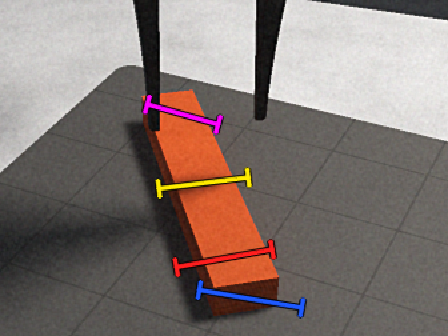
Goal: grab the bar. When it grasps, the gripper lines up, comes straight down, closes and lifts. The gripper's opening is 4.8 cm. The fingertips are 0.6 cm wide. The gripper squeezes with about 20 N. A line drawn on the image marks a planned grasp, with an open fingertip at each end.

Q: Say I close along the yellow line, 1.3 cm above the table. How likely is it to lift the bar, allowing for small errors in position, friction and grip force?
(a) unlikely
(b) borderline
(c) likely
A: c
